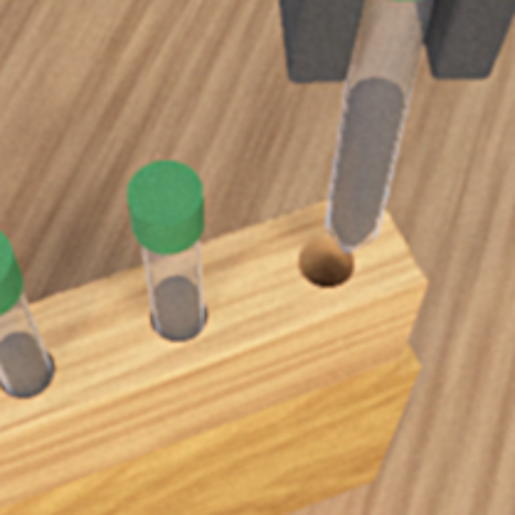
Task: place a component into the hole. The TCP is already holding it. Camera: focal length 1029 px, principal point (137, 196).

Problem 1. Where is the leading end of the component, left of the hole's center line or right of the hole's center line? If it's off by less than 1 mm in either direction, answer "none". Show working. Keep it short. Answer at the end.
Bottom at (348, 247), hole at (326, 262)
Gap along the axis ≈ 6.1 mm
Pushed straight in, it lands at (345, 262)
Its miss has a component of 18.6 px right
Scale that way ≈ 5.01 px/mm
Offset = 18.6 / 5.01 = 3.7 mm
Answer: right
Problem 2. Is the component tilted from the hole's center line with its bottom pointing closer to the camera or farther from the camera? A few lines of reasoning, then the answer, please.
Bottom at (348, 247)
50 mm back along its center line: (378, 87)
If it were straight, that would be at (377, 96)
The difference has a component of 9.1 px farther from the camera
At about 5.07 px/mm, that's 9.1 / 5.07 = 1.8 mm
Its top leans asin(1.8 / 50) = 2° that way, so its bottom points closer to the camera
Answer: closer
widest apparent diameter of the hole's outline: 58 px
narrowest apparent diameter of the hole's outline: 50 px
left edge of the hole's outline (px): (297, 257)
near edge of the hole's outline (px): (321, 287)
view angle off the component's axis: 31 degrees
